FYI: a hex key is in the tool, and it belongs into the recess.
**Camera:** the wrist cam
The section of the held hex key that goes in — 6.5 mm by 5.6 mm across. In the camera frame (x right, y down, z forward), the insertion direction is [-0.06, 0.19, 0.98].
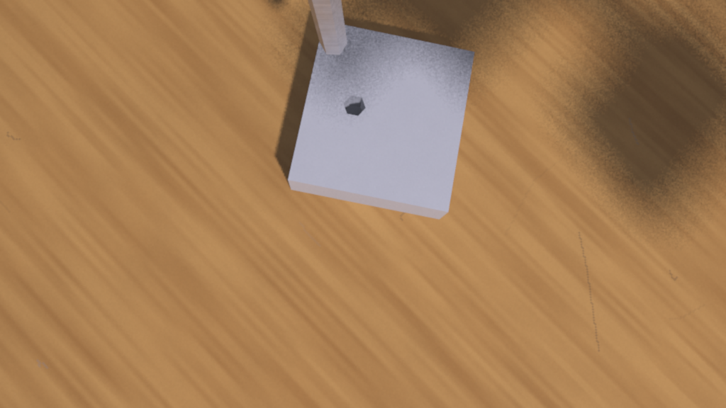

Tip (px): (333, 43)
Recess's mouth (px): (354, 105)
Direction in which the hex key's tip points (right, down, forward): [0.02, 0.06, 1.00]
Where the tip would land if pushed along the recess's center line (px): (333, 96)
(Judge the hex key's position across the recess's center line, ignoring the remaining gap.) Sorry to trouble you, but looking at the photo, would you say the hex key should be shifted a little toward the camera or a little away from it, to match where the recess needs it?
toward
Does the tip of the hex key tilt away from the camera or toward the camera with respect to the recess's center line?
Away
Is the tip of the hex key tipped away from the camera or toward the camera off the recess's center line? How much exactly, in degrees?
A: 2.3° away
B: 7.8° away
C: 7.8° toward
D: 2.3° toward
B
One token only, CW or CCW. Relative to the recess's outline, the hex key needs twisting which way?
CW
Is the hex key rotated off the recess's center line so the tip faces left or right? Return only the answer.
Right
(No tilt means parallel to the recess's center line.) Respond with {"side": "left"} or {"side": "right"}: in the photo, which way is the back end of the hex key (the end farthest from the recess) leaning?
{"side": "left"}
